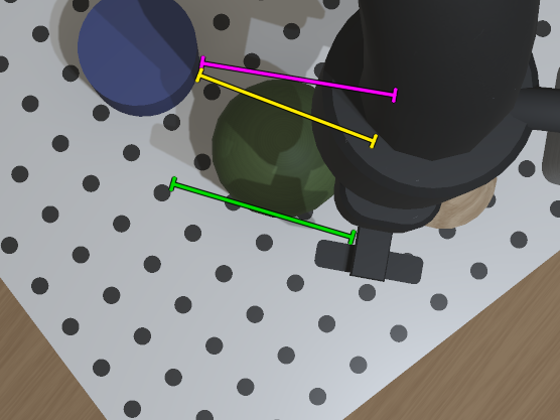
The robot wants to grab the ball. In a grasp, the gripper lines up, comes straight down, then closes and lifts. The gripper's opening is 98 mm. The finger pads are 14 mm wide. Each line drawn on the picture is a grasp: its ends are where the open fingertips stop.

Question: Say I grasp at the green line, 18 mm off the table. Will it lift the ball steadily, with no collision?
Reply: No.
